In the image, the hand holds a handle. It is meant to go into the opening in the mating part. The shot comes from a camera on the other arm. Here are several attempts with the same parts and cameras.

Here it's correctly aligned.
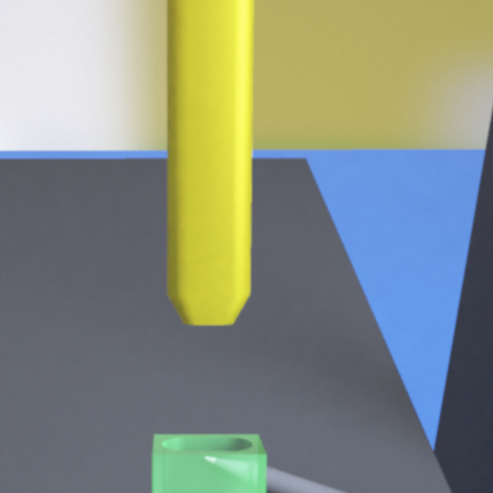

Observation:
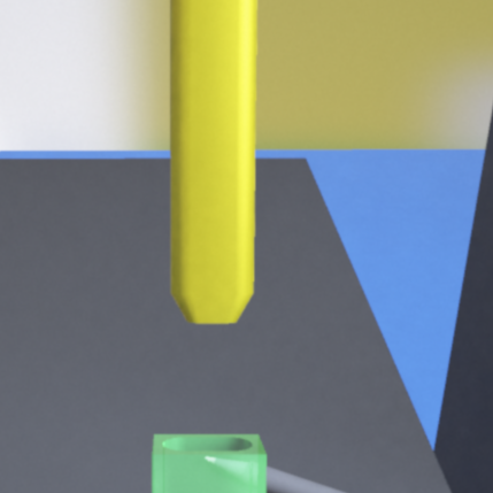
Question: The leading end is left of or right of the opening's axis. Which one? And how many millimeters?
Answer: Right, 0.5 mm
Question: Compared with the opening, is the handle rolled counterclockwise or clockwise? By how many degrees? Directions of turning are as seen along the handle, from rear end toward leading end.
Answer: 0 degrees
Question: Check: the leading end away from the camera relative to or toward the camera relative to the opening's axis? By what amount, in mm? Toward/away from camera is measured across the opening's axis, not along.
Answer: 0.0 mm
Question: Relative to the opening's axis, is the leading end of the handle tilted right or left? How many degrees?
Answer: 0 degrees
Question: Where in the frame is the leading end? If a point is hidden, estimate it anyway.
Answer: [211, 321]
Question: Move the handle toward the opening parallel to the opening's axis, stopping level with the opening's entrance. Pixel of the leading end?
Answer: [211, 443]
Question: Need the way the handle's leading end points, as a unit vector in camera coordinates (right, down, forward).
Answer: [0.00, 0.99, 0.12]

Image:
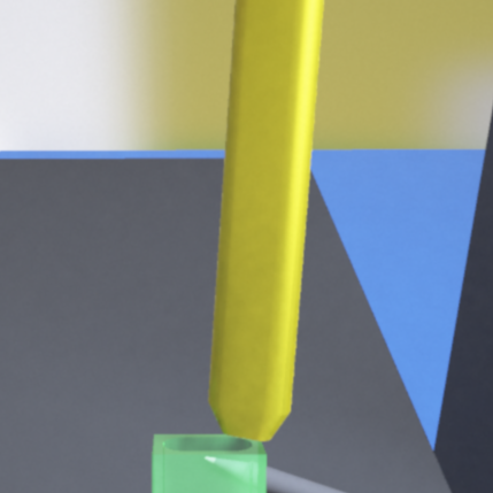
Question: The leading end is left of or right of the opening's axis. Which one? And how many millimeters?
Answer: Right, 5.3 mm
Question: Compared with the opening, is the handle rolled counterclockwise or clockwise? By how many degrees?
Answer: Clockwise, 26 degrees
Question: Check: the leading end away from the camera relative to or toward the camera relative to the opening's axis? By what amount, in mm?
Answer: Toward, 3.2 mm
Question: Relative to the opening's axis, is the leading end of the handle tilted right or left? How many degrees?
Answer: Left, 3 degrees
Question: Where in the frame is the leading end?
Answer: [246, 435]
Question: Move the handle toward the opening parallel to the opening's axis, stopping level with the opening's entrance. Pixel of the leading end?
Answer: [246, 451]
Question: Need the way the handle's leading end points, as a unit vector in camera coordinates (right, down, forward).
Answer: [-0.06, 0.99, 0.12]

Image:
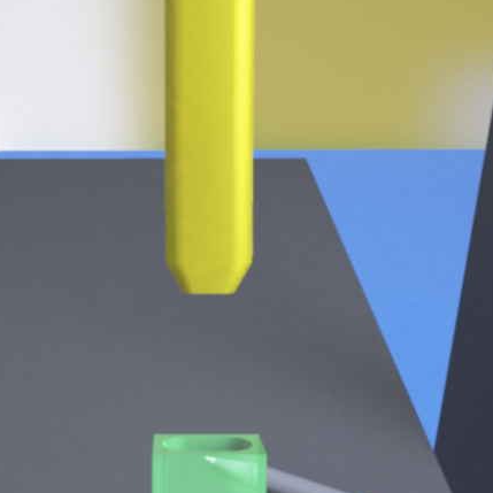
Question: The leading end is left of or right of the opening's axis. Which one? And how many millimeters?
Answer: 0.0 mm
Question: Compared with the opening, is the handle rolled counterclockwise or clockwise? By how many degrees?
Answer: Clockwise, 4 degrees
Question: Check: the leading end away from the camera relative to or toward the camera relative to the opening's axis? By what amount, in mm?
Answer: Toward, 3.3 mm
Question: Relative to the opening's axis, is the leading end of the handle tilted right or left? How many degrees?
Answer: 0 degrees
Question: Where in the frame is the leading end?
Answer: [208, 292]
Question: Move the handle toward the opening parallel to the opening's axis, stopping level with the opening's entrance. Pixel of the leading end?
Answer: [207, 451]
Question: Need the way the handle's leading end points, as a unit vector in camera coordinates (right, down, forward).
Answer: [0.00, 0.99, 0.12]

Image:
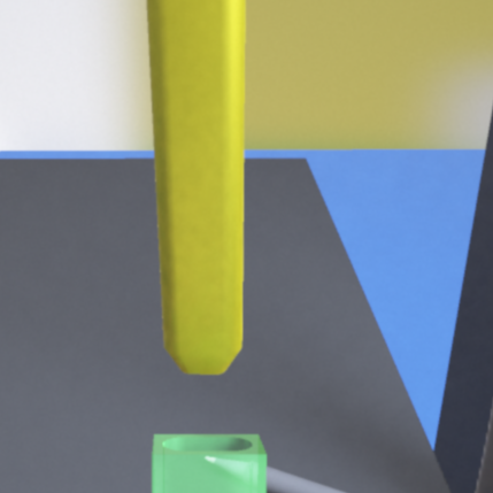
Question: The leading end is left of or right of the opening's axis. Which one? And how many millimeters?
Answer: Left, 0.7 mm
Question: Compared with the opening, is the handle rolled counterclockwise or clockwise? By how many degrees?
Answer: Clockwise, 6 degrees
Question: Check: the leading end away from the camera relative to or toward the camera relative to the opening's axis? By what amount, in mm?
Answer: Away, 6.2 mm
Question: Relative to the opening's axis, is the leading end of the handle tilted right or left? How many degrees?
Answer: Right, 1 degree
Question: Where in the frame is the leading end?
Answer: [203, 368]
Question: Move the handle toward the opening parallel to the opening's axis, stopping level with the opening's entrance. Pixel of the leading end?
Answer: [202, 431]
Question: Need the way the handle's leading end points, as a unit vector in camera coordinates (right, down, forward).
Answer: [0.04, 0.88, 0.48]

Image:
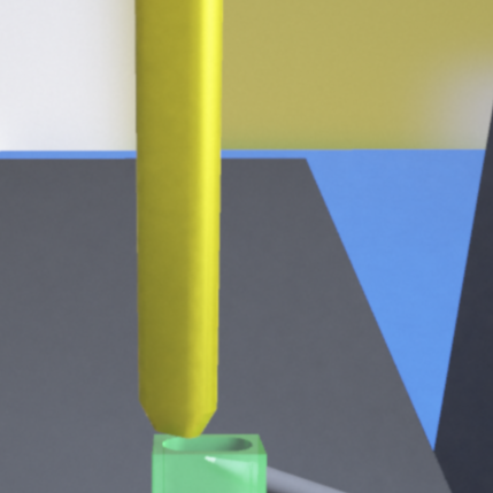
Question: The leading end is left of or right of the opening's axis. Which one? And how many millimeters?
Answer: Left, 4.2 mm
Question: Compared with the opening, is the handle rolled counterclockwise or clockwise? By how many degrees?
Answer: Clockwise, 31 degrees
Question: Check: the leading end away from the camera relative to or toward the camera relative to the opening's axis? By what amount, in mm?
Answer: Toward, 2.8 mm
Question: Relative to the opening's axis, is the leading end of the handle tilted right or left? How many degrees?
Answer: 0 degrees
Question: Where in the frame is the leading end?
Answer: [177, 431]
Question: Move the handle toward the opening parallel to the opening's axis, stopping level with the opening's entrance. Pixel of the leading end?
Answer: [177, 449]
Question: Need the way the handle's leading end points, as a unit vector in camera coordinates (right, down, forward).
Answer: [0.00, 0.98, 0.22]

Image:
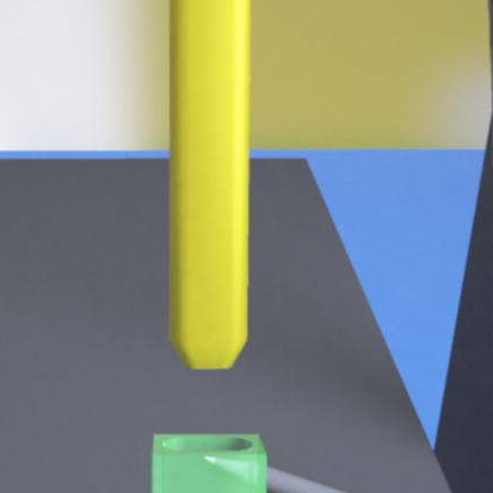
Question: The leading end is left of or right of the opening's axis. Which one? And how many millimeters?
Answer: 0.0 mm
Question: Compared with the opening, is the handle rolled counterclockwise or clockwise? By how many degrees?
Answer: Counterclockwise, 2 degrees
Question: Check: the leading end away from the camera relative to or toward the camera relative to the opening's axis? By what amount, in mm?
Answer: Away, 6.6 mm
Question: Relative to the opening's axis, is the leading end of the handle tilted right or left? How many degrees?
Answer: 0 degrees
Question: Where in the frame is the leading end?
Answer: [208, 366]
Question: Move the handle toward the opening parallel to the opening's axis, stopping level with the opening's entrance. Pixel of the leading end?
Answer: [207, 430]
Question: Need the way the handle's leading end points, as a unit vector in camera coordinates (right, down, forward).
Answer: [0.00, 0.99, 0.12]
